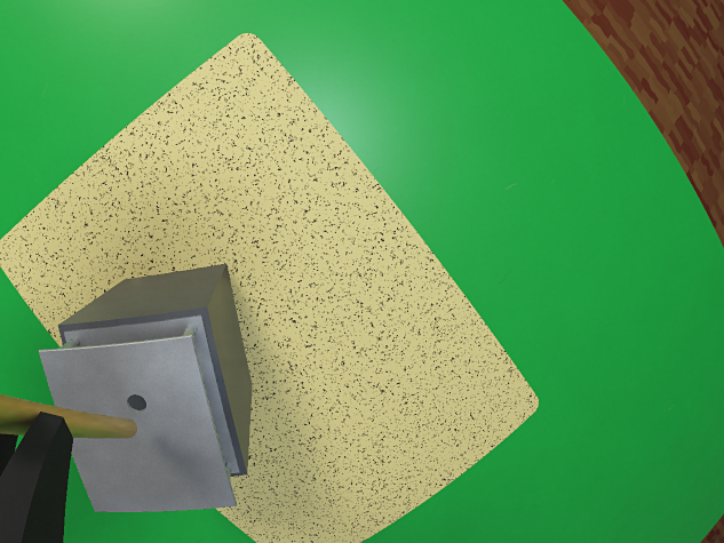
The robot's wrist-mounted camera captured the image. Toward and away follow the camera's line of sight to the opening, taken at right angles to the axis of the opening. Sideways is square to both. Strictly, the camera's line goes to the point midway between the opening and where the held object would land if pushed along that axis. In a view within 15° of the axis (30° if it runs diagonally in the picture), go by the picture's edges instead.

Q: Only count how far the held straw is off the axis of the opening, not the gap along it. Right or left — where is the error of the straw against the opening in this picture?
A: Right
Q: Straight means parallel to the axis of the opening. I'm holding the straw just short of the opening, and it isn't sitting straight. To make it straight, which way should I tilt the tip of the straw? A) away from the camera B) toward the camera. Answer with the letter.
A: B
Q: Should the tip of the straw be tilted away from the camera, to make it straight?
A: No
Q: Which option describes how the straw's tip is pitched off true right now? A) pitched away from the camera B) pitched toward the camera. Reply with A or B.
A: A
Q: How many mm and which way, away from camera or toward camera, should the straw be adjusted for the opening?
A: 1.1 mm toward the camera.
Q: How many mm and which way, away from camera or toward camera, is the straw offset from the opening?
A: 1.1 mm away from the camera.
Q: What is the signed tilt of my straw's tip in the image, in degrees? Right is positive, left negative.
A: 13.0°
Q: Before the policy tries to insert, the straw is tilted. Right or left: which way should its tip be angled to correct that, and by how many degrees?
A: Left, 13.0 degrees
